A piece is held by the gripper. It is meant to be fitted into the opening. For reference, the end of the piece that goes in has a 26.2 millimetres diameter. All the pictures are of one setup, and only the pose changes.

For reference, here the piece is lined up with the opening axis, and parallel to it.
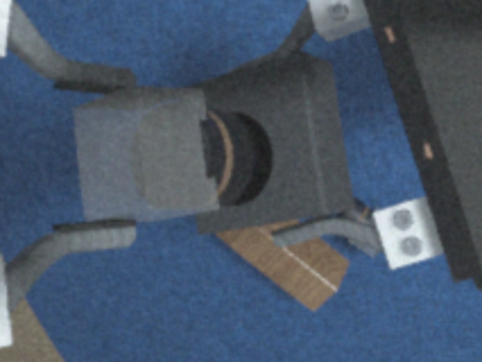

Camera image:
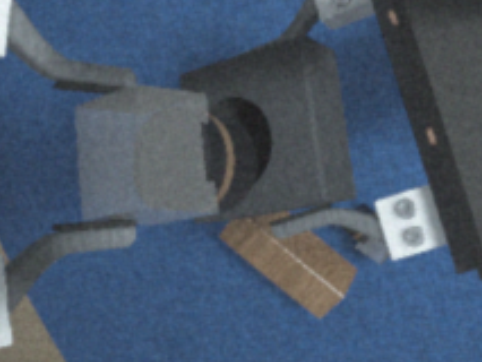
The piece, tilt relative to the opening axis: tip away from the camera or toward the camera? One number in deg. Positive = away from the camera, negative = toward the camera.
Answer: -1

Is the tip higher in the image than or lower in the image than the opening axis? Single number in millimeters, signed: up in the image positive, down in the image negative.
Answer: -6

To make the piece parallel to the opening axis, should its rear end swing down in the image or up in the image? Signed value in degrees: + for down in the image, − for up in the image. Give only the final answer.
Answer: 1

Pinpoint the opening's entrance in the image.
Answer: [231, 144]

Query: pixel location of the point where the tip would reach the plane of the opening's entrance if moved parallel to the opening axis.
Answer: [229, 165]

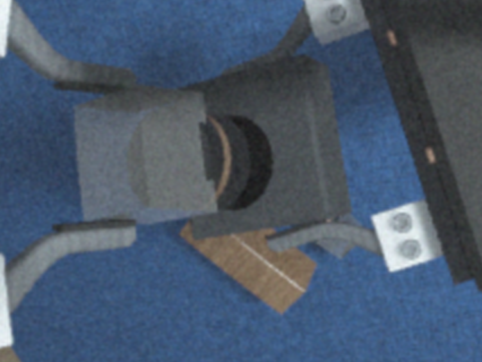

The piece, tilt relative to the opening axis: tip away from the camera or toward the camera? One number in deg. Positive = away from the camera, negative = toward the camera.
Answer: -2

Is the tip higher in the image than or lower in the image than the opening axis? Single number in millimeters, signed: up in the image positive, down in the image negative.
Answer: 0

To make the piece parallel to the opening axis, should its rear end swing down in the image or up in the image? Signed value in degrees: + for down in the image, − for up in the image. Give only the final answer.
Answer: 2

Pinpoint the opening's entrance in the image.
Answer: [230, 162]

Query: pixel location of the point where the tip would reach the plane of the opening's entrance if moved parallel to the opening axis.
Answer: [220, 163]

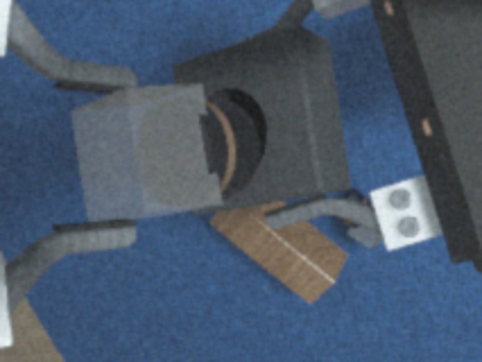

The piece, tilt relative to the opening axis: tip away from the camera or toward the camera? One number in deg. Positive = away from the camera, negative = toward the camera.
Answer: -4

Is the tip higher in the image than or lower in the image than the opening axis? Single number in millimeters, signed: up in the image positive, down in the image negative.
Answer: -4

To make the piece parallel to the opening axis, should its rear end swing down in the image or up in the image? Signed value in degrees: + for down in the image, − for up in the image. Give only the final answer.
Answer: -5

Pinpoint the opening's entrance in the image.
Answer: [226, 135]

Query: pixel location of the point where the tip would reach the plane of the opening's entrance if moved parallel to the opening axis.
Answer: [231, 149]

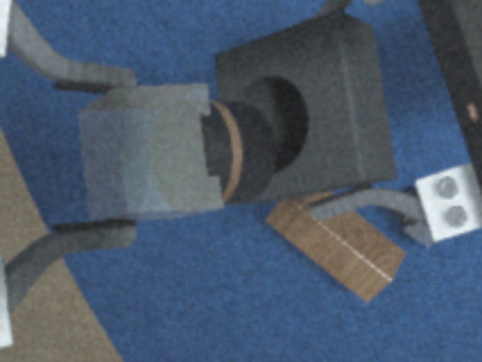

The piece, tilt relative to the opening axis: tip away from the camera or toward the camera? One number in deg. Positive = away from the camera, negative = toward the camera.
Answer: -11

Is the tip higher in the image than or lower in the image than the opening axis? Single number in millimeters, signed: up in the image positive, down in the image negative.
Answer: -8

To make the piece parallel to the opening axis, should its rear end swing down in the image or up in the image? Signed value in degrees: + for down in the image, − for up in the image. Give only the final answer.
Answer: -4

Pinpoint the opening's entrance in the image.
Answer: [267, 124]

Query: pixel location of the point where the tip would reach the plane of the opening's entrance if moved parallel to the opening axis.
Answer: [263, 152]

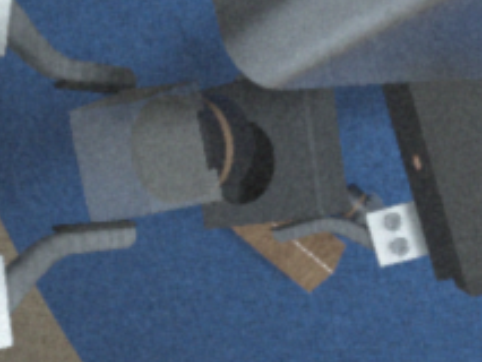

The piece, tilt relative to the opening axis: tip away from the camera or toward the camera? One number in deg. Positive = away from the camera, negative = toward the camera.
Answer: 0

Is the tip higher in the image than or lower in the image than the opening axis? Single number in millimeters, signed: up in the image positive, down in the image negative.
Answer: 6

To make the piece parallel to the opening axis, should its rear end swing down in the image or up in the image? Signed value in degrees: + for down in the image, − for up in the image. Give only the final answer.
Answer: -6

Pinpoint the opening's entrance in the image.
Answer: [237, 161]

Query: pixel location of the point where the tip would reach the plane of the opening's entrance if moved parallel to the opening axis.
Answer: [256, 142]

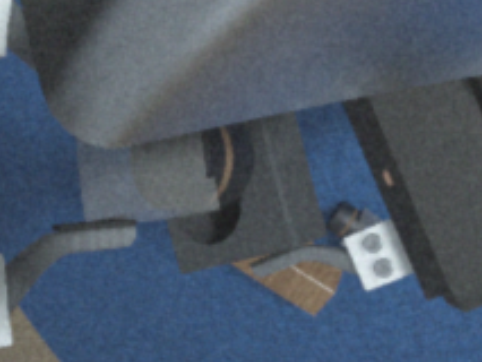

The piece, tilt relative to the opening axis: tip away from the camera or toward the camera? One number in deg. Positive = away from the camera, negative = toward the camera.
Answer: 0

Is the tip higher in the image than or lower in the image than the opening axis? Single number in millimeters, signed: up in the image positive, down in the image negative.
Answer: 11

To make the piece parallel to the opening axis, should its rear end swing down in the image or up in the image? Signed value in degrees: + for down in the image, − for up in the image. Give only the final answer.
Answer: 3

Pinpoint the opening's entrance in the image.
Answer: [203, 200]

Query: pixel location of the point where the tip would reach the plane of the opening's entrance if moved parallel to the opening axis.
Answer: [232, 157]

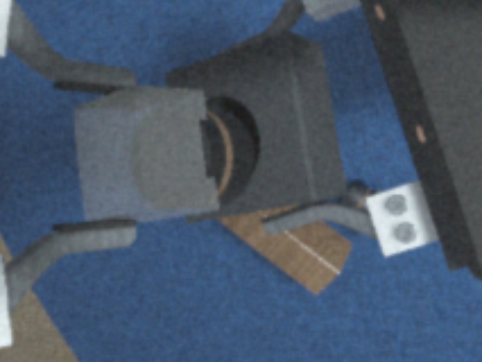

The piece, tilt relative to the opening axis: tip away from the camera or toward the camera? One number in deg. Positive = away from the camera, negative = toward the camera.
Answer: 1

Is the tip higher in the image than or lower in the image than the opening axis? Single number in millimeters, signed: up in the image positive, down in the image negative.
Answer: -4

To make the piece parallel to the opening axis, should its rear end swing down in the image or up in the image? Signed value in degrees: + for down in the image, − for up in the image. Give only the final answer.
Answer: 2

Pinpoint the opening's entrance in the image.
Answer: [219, 144]

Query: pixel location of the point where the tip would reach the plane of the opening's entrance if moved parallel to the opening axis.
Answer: [221, 158]
